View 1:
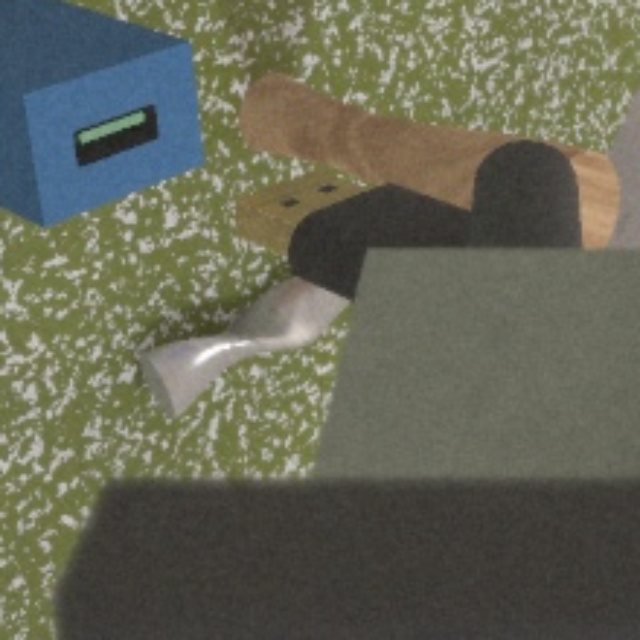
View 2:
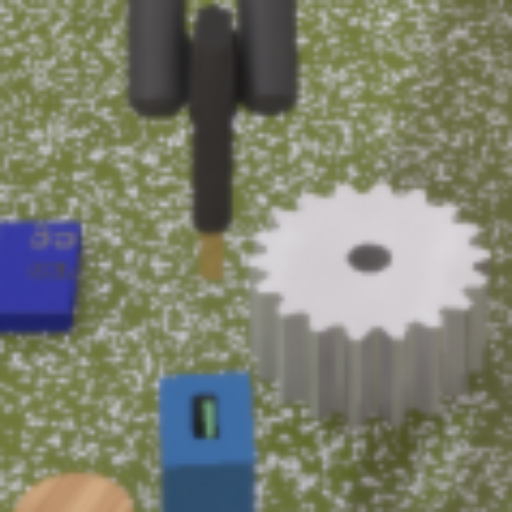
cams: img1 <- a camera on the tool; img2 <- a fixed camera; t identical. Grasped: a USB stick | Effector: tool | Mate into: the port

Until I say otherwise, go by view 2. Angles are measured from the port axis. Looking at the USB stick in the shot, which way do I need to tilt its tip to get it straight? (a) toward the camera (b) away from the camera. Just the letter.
b
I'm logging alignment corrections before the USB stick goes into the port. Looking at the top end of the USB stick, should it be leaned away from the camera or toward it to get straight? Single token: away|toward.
toward
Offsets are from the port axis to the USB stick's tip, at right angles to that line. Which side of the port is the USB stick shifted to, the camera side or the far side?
The far side, 3.0 mm.
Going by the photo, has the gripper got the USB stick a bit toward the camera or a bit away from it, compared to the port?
A bit away from the camera, 3.0 mm.
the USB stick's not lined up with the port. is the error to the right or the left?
to the right
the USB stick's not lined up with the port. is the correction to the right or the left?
to the left
